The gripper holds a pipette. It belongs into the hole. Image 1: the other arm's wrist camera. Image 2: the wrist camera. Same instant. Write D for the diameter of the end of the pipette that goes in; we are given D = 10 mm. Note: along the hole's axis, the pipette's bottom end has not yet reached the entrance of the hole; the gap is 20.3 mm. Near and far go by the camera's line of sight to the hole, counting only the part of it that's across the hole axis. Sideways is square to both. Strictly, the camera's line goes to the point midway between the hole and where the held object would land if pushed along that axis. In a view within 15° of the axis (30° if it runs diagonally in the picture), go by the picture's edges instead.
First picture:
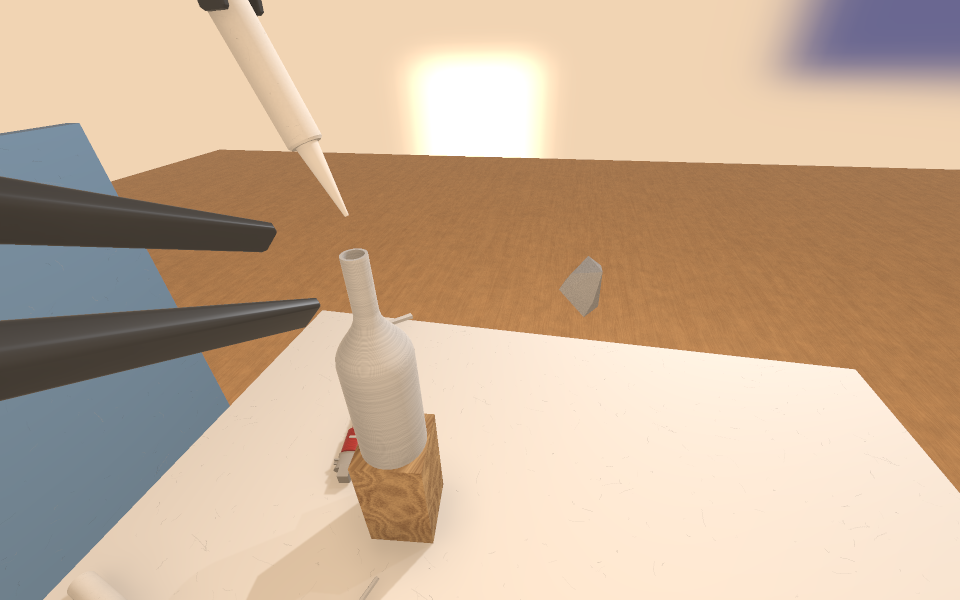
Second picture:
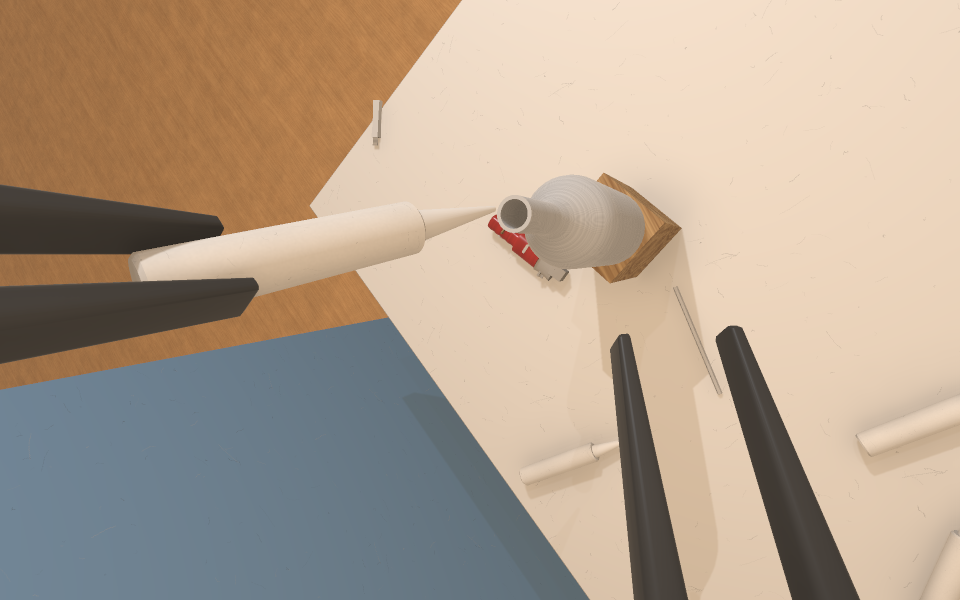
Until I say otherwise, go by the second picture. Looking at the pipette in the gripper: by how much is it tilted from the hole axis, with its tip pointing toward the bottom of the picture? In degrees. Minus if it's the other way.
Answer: -16

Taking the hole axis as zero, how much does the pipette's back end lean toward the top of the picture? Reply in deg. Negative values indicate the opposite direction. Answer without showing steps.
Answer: -16

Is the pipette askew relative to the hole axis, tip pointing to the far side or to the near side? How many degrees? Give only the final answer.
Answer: 19° to the near side

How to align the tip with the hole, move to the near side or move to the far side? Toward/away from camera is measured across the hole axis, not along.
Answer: Far side

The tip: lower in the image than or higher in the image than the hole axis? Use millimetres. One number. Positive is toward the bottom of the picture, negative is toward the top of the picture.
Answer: -0.7
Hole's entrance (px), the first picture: (353, 254)
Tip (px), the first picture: (346, 215)
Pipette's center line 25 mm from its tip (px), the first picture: (317, 163)
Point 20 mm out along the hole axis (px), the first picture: (344, 215)
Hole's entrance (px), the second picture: (513, 213)
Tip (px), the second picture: (493, 208)
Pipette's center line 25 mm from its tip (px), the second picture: (435, 222)
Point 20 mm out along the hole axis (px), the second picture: (490, 210)
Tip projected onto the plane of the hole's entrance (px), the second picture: (517, 212)
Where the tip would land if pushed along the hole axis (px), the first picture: (355, 255)
